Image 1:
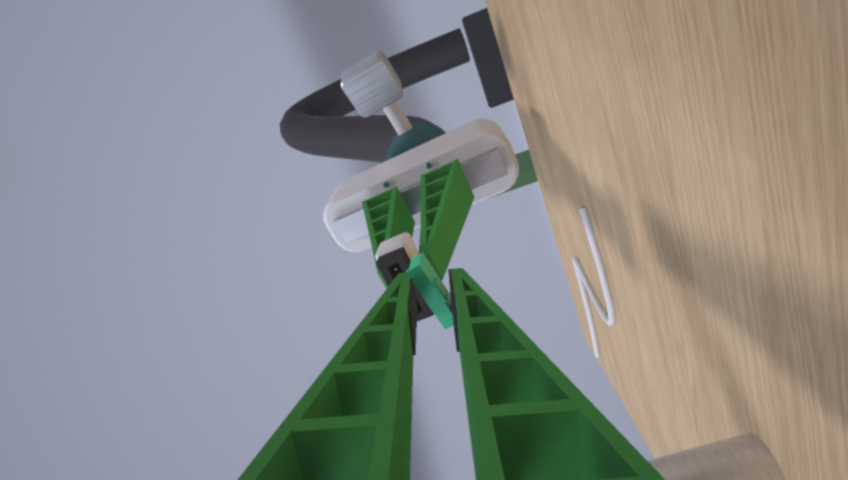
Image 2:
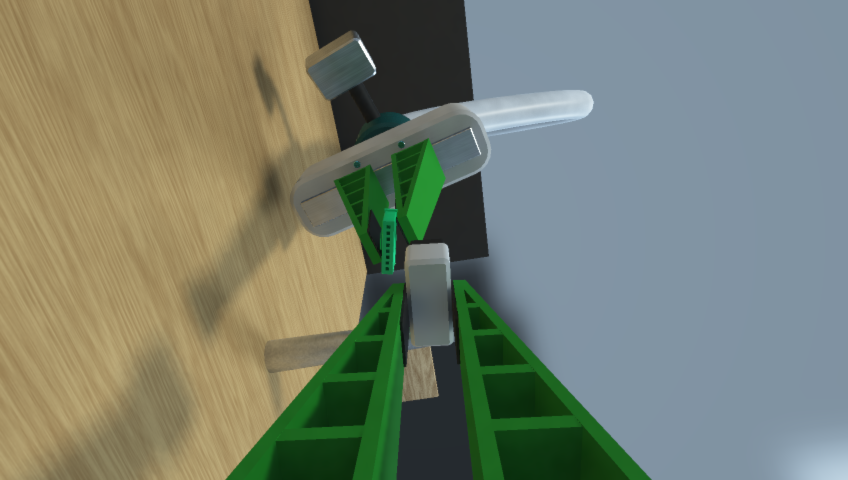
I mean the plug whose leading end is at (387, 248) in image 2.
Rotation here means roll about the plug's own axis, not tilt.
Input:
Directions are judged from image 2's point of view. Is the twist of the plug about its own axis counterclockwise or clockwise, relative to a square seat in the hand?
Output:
clockwise
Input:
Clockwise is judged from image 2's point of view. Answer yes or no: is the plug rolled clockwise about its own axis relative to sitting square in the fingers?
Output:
yes
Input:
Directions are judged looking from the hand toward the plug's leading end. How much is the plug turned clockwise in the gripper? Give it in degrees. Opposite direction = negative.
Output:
-27
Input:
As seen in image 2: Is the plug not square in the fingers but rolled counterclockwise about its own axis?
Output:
no
